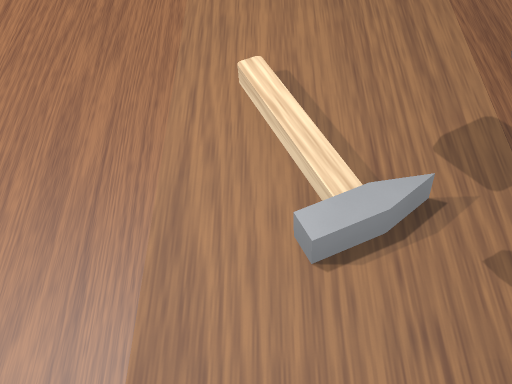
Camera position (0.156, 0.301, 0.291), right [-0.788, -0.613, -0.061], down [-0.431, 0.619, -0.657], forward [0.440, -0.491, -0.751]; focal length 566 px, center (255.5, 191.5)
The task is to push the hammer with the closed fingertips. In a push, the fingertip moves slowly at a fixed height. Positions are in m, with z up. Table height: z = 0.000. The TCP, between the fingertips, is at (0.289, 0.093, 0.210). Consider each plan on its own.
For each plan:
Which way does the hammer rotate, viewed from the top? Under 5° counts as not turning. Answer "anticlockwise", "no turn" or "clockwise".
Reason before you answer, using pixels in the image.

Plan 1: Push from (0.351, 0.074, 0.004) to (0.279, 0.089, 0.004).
Center of mass: (348, 205)
Path: (258, 142) to (331, 198)
Looking along the push, its line passes 0.001 m left of the center of mass.
The fingertip meets that side 74° from head-on, so it slides along it, and the force ends up left of the center of mass.
That turns it clockwise.
Answer: clockwise

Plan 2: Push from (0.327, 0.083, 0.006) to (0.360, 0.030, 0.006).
Center of mass: (348, 205)
Path: (279, 161) to (285, 103)
Looking along the push, its line passes 0.048 m left of the center of mass.
Pushing on the left turns it clockwise.
Answer: clockwise

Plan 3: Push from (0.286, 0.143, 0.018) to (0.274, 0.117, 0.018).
Center of mass: (348, 205)
Path: (273, 234) to (315, 215)
The line of the push goes through the center of mass.
That leaves almost no lever to turn it.
Answer: no turn
